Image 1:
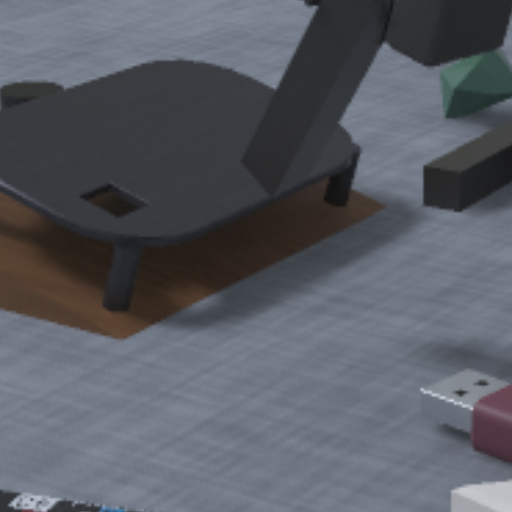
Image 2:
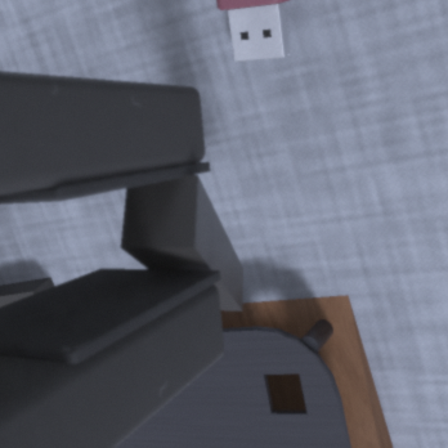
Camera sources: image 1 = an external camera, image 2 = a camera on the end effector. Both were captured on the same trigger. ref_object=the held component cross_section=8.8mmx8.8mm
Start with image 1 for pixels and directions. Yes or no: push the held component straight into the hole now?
No. Tilt the held component's tail end 7° to the left and 31° away from the viewer, pivoting on its tip. Roll it 6° anticlockwise, as seen from its tail end. Shift the held component 26.3 mm to the left and 16.7 mm away from the viewer. Then slide it straight in.

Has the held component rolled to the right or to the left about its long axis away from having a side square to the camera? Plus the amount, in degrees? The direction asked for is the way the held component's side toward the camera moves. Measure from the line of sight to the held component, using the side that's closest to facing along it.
Left, 26°
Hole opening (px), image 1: (114, 199)
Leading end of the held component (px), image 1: (275, 168)
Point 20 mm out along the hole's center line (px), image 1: (136, 102)
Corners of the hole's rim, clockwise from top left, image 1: (78, 195), (111, 182), (149, 203), (117, 217)
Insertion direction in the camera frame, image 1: [-0.25, 0.91, 0.33]
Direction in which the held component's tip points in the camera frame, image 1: [-0.33, 0.58, 0.74]
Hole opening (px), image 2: (284, 394)
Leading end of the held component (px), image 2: (222, 288)
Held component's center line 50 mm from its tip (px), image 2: (174, 229)
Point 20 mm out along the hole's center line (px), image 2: (251, 435)
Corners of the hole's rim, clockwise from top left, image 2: (263, 374), (298, 374), (306, 413), (270, 413)
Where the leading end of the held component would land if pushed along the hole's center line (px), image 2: (260, 265)
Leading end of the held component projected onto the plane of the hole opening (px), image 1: (248, 273)
